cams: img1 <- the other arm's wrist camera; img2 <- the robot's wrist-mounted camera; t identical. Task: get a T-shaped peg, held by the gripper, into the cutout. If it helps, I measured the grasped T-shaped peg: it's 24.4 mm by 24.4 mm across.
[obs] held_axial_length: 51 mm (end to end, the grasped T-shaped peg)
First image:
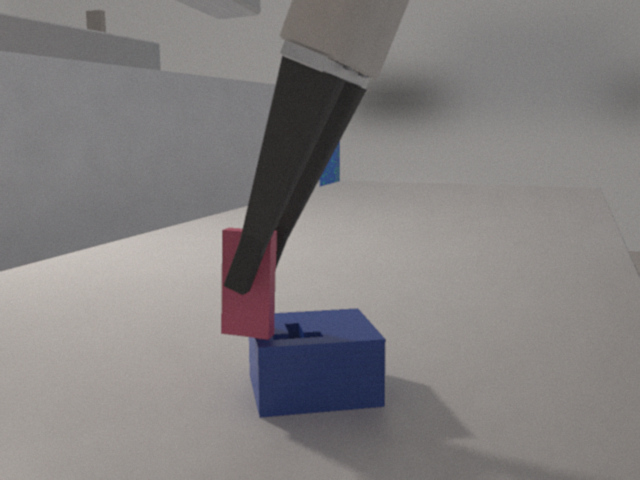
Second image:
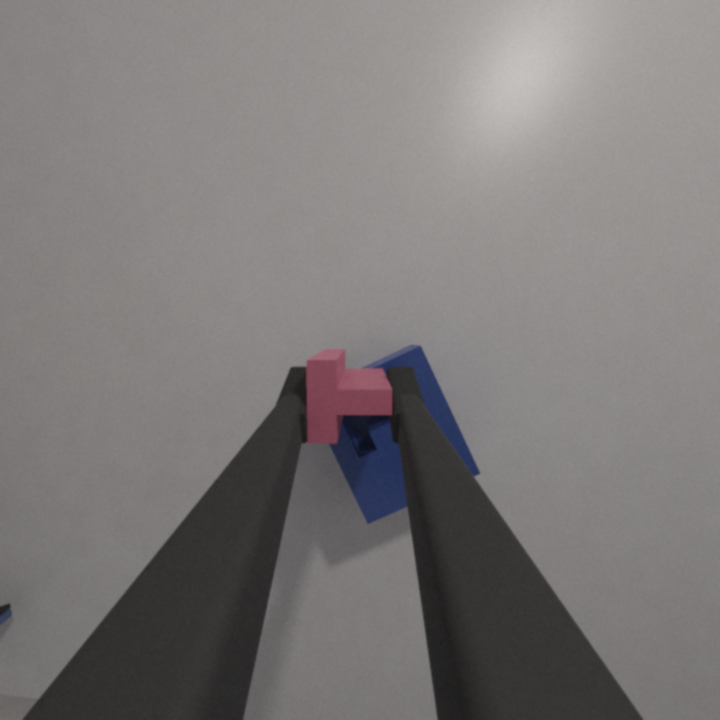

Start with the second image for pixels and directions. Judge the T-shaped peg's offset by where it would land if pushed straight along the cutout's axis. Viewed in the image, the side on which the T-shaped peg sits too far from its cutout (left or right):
Left
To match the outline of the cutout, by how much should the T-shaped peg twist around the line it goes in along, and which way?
Anticlockwise, 25.4°.
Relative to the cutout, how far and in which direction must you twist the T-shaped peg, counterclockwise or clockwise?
Twist it 25.4° counterclockwise.
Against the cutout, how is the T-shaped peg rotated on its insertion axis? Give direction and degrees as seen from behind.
Clockwise 25.4°
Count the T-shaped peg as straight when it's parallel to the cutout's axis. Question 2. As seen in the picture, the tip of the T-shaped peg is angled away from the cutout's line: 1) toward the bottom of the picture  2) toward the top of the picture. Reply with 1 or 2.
2
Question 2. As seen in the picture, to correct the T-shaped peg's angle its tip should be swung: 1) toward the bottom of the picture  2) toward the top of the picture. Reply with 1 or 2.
1
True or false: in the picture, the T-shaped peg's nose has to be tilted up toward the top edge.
False
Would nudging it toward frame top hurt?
Yes
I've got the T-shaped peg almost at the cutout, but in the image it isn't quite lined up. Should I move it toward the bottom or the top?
bottom
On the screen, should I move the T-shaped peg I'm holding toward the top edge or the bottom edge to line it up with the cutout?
bottom
